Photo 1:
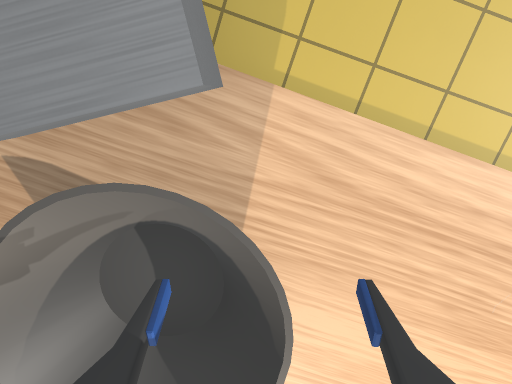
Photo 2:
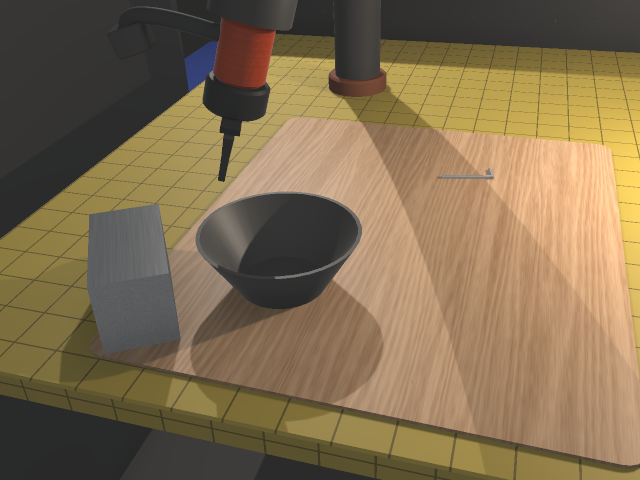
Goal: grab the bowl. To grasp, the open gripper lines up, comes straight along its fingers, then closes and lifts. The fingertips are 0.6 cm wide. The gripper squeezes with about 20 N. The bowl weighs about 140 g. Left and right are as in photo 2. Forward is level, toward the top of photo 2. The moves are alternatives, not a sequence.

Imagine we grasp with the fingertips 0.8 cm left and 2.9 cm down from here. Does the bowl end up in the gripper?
No.

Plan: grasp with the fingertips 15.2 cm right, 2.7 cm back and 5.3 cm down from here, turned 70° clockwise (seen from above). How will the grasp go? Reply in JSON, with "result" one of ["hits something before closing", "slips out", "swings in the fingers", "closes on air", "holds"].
{"result": "hits something before closing"}

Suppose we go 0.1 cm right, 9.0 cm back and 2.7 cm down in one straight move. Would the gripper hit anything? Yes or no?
No
